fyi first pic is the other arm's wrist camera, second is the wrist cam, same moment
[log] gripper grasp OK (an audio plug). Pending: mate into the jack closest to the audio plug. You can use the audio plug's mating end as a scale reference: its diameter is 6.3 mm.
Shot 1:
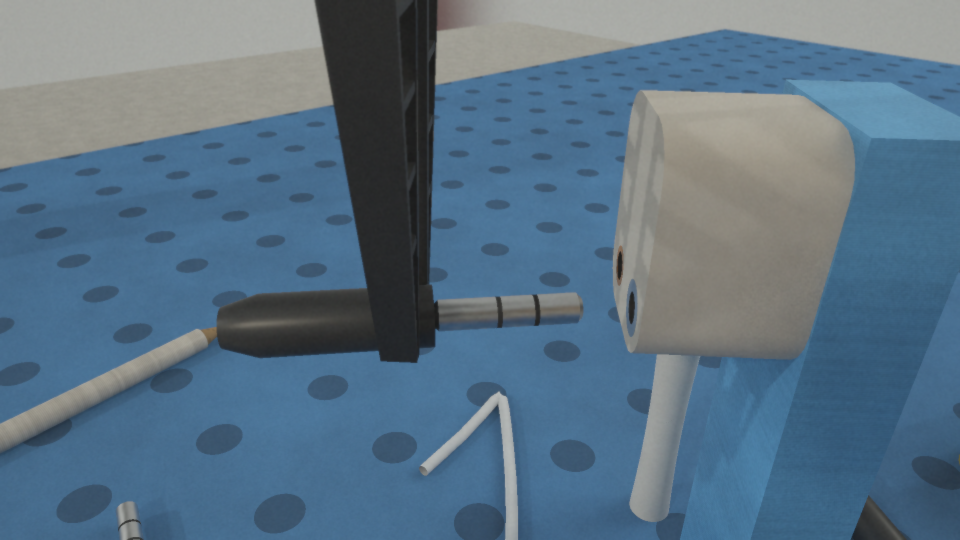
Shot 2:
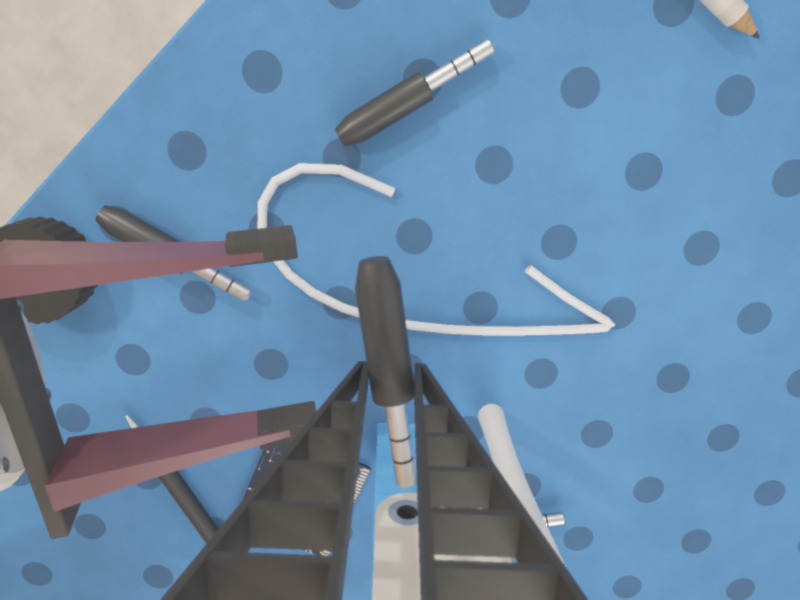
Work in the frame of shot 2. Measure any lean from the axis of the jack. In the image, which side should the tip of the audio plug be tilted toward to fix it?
Left

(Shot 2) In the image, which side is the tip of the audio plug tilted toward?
Right
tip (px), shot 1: (580, 307)
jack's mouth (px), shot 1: (631, 307)
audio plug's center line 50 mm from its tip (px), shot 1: (330, 321)
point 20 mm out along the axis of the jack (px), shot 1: (533, 303)
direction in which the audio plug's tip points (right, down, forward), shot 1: [0.99, -0.05, 0.12]
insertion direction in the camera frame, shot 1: [1.00, 0.04, -0.03]
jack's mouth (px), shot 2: (407, 512)
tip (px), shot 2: (406, 483)
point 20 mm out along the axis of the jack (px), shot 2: (410, 456)
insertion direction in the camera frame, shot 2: [-0.05, 0.94, 0.32]
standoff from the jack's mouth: 0.0105 m
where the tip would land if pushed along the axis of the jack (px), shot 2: (404, 512)
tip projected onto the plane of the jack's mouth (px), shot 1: (632, 309)

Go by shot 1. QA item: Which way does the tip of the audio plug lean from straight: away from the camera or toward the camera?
The tip leans 8.2° away from the camera.

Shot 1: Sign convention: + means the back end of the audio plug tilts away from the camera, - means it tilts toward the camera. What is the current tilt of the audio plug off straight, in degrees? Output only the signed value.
-8.2

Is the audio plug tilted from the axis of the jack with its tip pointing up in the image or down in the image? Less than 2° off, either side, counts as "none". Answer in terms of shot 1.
up

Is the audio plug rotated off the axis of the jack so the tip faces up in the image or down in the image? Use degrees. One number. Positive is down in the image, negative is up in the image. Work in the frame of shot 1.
-5.4
